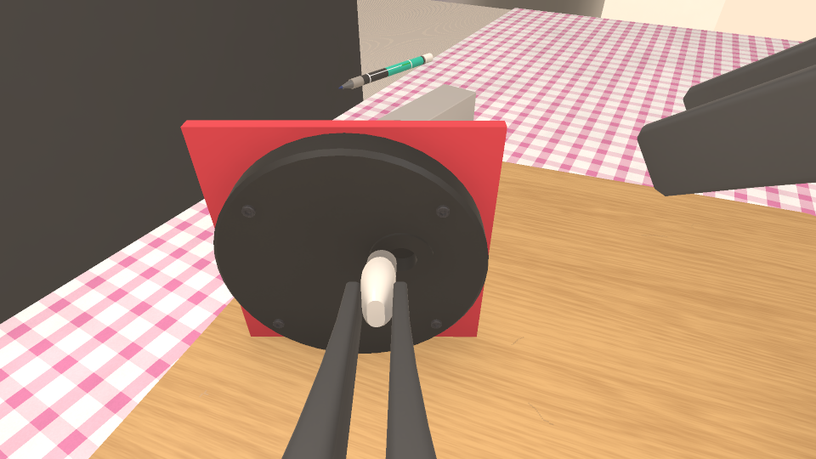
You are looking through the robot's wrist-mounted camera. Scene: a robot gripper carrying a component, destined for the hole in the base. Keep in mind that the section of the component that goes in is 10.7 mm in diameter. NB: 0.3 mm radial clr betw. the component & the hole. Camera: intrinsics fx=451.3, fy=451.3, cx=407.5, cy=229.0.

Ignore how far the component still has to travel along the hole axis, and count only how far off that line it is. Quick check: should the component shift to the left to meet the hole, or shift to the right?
It should shift to the right.

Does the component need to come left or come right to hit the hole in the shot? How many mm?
Right, 7.0 mm

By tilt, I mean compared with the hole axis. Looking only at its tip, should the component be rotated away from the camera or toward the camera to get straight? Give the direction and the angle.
Toward the camera, 14.6°
